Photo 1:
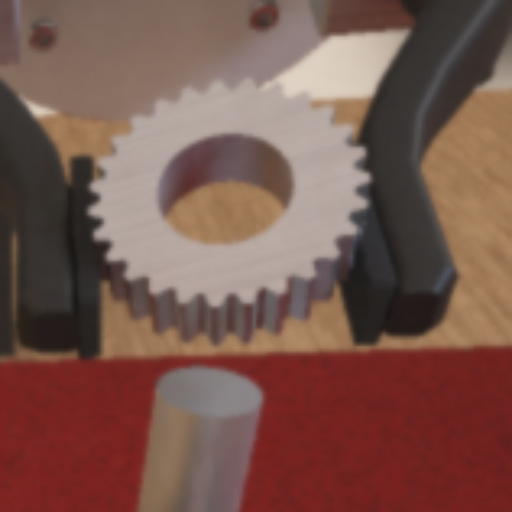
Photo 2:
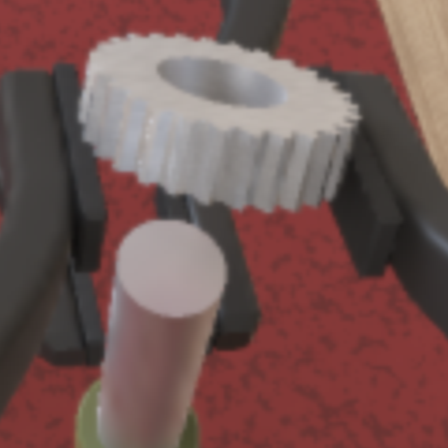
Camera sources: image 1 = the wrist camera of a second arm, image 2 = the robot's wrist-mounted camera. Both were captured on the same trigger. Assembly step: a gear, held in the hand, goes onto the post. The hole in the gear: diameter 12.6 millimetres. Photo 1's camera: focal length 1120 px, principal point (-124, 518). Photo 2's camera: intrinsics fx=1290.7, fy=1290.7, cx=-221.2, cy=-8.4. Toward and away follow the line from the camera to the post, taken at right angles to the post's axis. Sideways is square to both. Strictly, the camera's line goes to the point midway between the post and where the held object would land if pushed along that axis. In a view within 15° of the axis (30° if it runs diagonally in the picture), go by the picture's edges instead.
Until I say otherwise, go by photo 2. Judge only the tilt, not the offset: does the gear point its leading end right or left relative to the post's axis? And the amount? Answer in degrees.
1° left
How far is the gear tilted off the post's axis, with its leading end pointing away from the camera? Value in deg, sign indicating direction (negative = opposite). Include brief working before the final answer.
If it were straight, the gear would be seen about 31° from end-on
It's seen about 68° from end-on
Its back end leans 68 - 31 = 37° away from the camera, so its leading end points towards the camera
Final answer: -37
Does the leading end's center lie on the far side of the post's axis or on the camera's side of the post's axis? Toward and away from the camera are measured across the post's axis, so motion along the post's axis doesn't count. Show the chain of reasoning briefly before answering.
Photo 2: leading end at (205, 149), post at (171, 266)
Photo 1: leading end at (224, 233), post at (209, 391)
Let g be the gap along the axis, d the offset away from photo 2's camera, and s the offset to the right in photo 2
s ≈ 0.9 mm
In photo 2 it looks 12.2 mm out along the axis: 0.44 g + 0.9 d - 0.01 s = 12.2
In photo 1 it looks 15.8 mm out along the axis: 0.89 g - 0.45 d + 0.05 s = 15.8
Solving: g = 19.7 mm, d = 3.9 mm
Final answer: Far side
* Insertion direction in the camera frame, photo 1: [0.01, 0.82, 0.57]
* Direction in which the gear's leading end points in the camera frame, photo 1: [0.27, 0.35, 0.89]
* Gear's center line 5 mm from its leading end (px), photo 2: (215, 104)
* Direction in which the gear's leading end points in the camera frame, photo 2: [-0.11, 0.94, 0.32]
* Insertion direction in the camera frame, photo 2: [0.15, 0.60, 0.78]
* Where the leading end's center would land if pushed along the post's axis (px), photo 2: (185, 238)
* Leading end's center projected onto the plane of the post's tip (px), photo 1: (194, 405)
